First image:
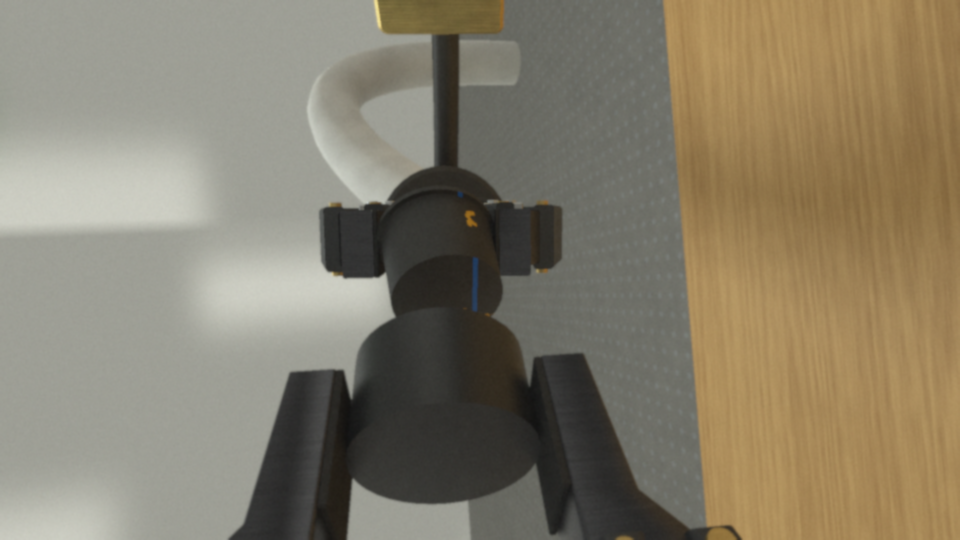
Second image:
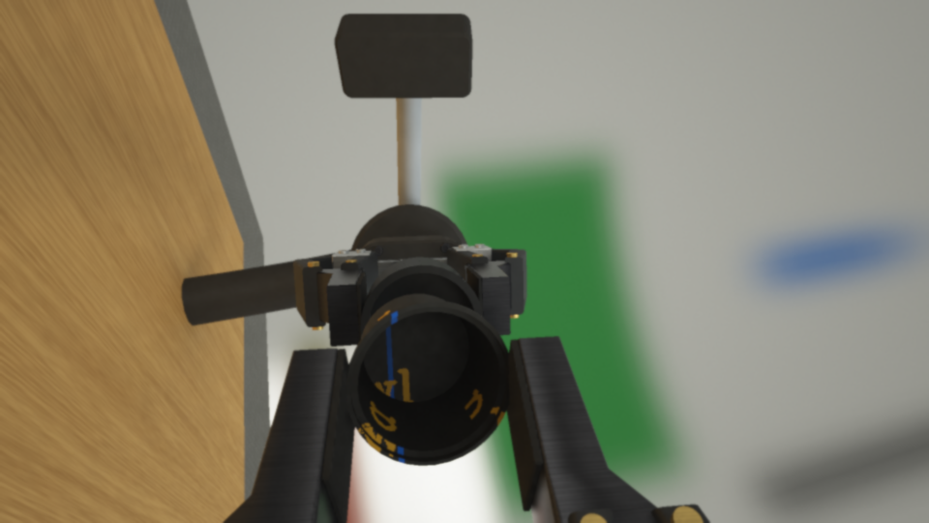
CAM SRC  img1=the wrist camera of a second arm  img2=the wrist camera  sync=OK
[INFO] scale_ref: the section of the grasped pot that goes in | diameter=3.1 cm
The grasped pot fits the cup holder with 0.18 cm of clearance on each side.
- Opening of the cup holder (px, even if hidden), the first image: (440, 365)
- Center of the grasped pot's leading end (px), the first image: (447, 298)
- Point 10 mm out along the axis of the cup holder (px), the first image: (438, 334)
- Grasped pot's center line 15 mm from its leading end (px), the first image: (441, 263)
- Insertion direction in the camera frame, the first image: [0.10, 0.65, -0.75]
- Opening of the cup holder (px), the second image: (423, 326)
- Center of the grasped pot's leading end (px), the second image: (416, 349)
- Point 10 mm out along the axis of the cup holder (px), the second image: (424, 334)
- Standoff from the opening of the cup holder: 23.5 mm
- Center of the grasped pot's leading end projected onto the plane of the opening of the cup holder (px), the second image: (413, 328)
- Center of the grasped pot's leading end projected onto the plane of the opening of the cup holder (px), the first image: (452, 366)
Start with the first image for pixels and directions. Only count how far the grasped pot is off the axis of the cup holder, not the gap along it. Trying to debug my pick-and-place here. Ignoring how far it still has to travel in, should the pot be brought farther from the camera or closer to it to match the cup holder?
Closer
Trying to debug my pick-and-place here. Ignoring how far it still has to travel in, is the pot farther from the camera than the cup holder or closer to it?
Farther
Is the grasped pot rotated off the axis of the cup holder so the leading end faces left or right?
Right
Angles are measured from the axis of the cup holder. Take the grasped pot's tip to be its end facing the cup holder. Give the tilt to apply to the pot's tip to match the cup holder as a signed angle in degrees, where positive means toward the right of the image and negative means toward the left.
-5°
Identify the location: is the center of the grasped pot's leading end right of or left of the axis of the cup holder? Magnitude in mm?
3.0 mm right
